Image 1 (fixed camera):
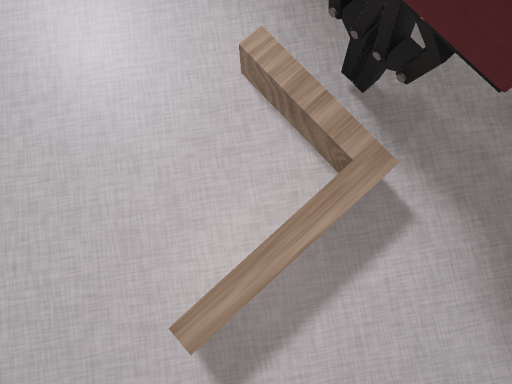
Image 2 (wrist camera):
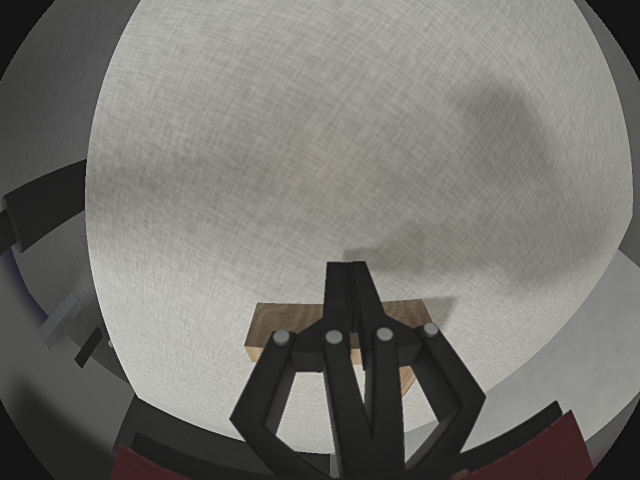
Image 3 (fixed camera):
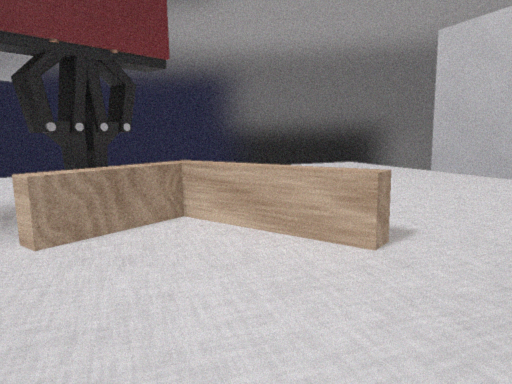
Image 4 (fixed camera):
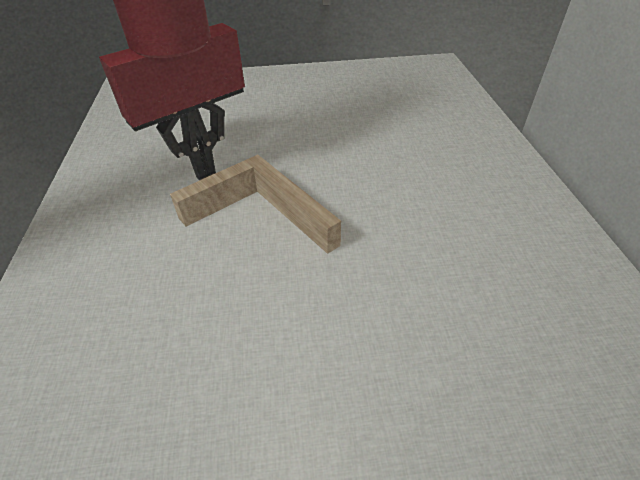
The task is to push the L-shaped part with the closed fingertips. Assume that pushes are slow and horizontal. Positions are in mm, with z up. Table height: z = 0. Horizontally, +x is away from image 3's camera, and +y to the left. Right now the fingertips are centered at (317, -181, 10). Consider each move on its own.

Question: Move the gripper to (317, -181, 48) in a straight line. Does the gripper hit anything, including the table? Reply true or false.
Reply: false

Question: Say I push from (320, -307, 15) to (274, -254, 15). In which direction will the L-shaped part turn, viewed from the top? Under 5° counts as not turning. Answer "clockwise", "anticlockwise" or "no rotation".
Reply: clockwise

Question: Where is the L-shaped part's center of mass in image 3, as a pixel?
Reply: (202, 196)

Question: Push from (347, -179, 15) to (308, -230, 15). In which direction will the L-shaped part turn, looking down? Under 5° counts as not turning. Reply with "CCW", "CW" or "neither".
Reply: neither

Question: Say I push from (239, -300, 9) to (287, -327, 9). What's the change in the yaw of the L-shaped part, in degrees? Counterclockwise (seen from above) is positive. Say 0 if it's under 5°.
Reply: 25

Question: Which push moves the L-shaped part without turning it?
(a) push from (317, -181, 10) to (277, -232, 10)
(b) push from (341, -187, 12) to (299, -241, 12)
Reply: (b)
